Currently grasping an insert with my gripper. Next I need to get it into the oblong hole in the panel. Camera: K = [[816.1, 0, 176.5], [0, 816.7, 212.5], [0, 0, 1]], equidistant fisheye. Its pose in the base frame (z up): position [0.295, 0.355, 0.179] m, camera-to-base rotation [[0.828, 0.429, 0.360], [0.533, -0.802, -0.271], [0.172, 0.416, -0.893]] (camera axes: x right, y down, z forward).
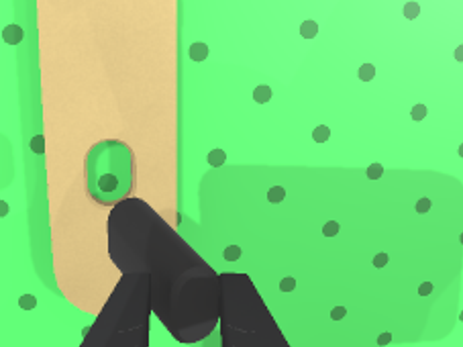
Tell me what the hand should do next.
Swing the insert's tail end 15° to the left and 4° toward the viewer, pivoting on its tip. Shift the insert 1 mm to the left and 1 mm away from the viewer. Then slide it straight in.
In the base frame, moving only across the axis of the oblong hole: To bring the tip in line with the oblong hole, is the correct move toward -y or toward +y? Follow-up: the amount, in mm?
-y, 1 mm
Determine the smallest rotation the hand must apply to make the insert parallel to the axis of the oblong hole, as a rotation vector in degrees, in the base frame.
[7, -13, 0]
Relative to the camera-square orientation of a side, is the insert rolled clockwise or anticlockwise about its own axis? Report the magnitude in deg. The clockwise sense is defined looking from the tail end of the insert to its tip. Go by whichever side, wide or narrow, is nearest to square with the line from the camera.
clockwise, 35°
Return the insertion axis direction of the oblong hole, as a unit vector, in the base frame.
[0.00, 0.00, -1.00]
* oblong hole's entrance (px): (110, 175)
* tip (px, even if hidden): (127, 230)
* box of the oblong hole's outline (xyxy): [87, 142, 133, 207]
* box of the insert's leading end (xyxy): [110, 200, 144, 259]
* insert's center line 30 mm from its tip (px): (196, 307)
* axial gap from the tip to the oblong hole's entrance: 31 mm
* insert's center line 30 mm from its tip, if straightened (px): (150, 311)
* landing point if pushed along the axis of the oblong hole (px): (111, 171)
